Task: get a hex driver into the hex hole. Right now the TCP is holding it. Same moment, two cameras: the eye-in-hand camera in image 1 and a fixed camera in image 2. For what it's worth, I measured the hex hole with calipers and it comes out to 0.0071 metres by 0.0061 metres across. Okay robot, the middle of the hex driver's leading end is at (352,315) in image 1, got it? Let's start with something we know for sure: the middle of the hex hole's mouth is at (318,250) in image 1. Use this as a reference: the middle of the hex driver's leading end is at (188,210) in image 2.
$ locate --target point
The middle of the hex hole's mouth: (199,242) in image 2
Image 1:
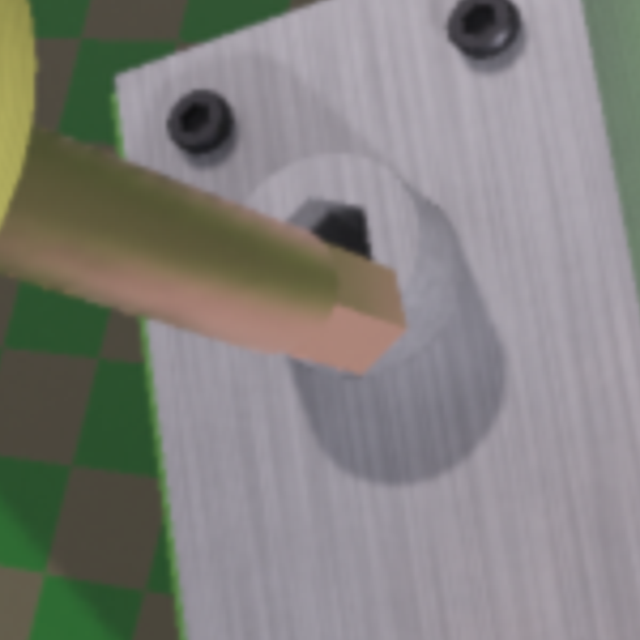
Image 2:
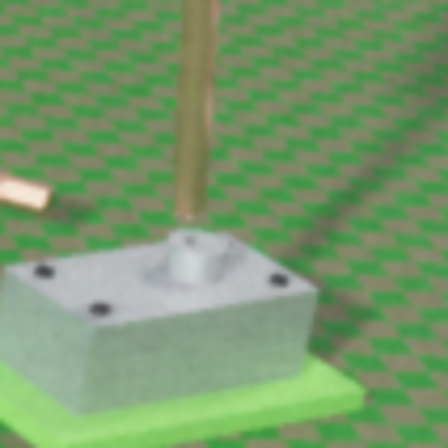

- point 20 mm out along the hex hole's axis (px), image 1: (157,139)
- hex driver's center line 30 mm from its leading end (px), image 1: (94,226)
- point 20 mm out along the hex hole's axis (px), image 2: (218,145)
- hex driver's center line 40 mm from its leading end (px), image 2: (200,13)
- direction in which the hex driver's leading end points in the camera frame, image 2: [0.06, 0.81, 0.59]
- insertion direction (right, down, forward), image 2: [-0.08, 0.85, 0.53]
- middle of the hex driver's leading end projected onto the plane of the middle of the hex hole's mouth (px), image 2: (179,257)
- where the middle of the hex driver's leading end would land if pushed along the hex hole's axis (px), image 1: (425,364)
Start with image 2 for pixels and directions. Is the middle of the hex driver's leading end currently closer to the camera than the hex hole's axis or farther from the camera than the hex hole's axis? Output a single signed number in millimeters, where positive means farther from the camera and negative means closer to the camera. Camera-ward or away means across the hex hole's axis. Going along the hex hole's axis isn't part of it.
-10
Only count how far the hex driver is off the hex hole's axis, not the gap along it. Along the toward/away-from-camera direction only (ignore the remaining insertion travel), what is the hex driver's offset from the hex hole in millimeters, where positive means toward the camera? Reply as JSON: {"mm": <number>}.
{"mm": 10}
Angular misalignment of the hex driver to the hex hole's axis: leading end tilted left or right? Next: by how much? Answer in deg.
right, 6.7°
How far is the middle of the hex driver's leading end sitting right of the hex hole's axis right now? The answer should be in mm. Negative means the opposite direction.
-3
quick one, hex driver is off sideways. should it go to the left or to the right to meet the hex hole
to the right
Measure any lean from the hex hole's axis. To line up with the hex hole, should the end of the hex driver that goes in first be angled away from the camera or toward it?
toward
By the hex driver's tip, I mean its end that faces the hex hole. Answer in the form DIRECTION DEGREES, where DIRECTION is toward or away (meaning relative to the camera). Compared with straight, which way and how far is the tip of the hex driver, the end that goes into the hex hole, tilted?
away 5.8
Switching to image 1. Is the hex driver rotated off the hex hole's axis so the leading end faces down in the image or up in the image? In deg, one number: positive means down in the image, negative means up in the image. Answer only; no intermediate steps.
-8.9
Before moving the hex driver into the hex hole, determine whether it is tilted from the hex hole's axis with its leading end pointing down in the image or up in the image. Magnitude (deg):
up, 8.9°
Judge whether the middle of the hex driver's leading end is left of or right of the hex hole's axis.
right
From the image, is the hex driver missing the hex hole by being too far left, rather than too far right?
No
